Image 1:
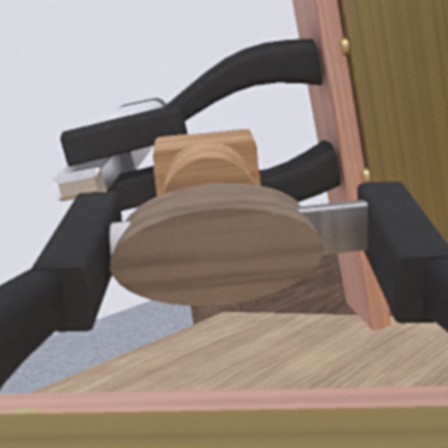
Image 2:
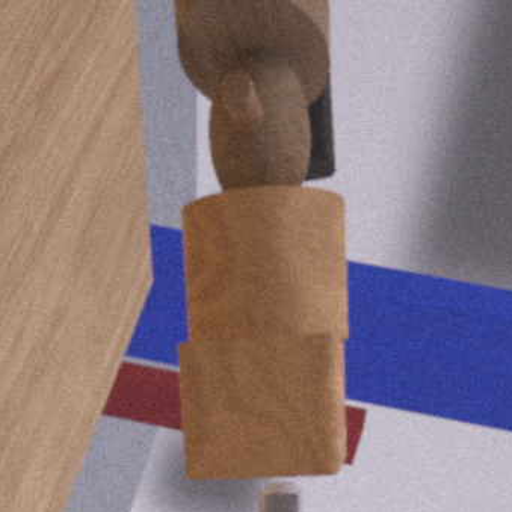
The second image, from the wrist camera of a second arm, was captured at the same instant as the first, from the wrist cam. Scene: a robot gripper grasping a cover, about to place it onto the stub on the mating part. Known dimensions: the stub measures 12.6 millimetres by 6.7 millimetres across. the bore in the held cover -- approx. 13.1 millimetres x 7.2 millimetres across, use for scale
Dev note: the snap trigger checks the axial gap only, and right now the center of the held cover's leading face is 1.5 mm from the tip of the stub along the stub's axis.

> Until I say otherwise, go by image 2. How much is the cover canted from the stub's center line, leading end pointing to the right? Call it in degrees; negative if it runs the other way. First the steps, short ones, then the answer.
Leading end at (273, 467)
30 mm back along its center line: (261, 192)
If it were straight, that would be at (267, 202)
The difference has a component of 5.4 px to the left
At about 8.99 px/mm, that's 5.4 / 8.99 = 0.6 mm
Its tail end leans asin(0.6 / 30) = 1° that way, so its leading end points to the right
Answer: 1
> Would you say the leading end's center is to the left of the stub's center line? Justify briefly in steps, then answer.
Leading end at (273, 467), stub at (280, 482)
Gap along the axis ≈ 1.5 mm
Pushed straight on, it lands at (273, 480)
Its miss has a component of 6.4 px to the left
Scale that way ≈ 7.3 px/mm
Offset = 6.4 / 7.3 = 0.9 mm
Answer: yes
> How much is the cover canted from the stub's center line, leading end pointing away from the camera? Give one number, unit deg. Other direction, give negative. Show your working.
Leading end at (273, 467)
30 mm back along its center line: (261, 192)
If it were straight, that would be at (267, 202)
The difference has a component of 12.4 px nearer to the camera
At about 3.39 px/mm, that's 12.4 / 3.39 = 3.7 mm
Its tail end leans asin(3.7 / 30) = 7° that way, so its leading end points further from the camera
Answer: 7
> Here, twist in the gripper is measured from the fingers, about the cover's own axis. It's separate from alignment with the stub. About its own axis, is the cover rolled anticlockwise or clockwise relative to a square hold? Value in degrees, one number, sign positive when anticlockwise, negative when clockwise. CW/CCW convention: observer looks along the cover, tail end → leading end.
3
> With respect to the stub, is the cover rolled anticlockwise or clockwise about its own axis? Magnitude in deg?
clockwise, 7°
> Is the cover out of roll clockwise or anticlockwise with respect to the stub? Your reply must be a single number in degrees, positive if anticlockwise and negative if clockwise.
-7
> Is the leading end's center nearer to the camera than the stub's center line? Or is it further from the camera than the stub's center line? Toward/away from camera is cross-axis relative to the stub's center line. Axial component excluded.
nearer
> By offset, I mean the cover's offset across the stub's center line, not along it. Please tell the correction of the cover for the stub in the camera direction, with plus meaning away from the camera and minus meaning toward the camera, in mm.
+31.8 mm
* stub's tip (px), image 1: (77, 186)
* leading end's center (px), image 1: (206, 166)
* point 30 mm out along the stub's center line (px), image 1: (37, 228)
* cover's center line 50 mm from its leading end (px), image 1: (214, 241)
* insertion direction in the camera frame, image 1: [0.11, -0.29, 0.95]
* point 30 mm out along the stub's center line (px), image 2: (276, 288)
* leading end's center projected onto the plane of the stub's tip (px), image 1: (206, 165)
